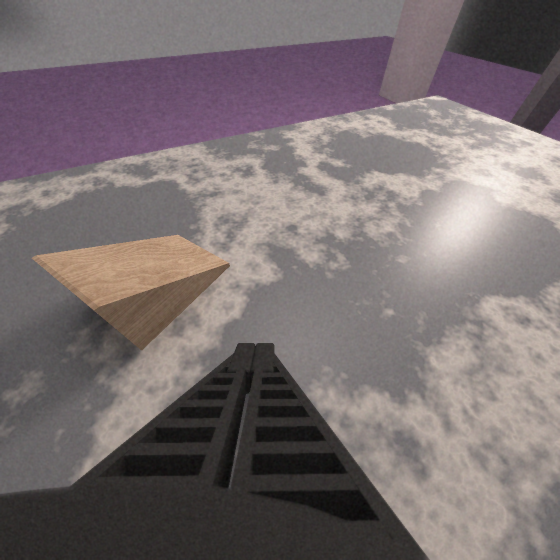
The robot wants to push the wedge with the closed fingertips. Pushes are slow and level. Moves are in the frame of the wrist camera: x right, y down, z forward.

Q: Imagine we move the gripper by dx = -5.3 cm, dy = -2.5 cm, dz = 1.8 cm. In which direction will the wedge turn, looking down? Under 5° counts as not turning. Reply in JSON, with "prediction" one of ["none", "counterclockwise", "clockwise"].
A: {"prediction": "none"}
